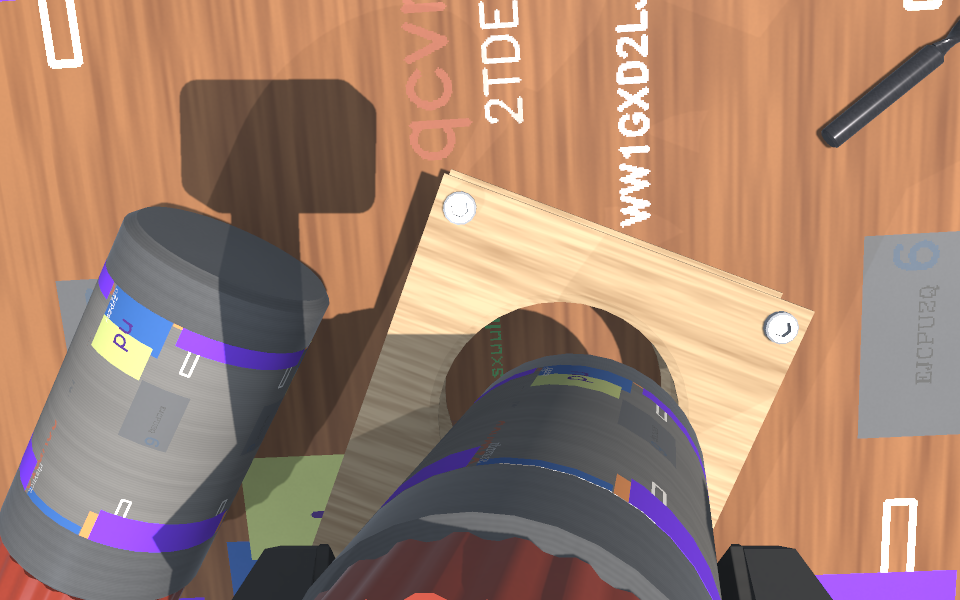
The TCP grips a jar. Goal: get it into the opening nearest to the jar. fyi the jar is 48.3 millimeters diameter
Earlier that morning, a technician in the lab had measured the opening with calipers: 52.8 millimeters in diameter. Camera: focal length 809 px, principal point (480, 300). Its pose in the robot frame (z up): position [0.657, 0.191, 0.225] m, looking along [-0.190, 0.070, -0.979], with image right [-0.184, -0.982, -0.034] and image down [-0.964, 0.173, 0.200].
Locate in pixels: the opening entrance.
(558, 420)

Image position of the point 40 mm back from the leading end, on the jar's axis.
(548, 564)

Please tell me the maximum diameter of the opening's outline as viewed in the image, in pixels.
242 px

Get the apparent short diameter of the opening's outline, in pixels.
227 px

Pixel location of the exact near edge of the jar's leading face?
(558, 362)

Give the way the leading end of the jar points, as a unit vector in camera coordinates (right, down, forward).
[0.23, -0.14, 0.96]

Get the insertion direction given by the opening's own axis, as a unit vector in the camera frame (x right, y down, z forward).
[0.03, -0.20, 0.98]

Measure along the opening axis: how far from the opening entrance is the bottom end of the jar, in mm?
19.3 mm

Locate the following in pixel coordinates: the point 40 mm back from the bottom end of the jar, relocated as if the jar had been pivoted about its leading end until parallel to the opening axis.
(600, 583)

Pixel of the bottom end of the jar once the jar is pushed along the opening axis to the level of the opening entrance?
(570, 436)

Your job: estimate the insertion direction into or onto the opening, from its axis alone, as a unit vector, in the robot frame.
[0.00, 0.00, -1.00]

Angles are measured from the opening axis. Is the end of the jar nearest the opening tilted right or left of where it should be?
right

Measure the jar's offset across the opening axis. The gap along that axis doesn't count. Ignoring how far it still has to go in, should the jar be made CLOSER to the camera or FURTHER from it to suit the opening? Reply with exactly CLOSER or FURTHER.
CLOSER

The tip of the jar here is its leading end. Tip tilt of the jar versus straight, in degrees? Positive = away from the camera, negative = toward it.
+5.5°

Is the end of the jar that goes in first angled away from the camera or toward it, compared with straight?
away

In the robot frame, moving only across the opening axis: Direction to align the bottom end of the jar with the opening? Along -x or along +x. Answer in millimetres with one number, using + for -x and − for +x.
-4.0

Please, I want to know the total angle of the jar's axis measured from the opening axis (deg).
11.6 degrees
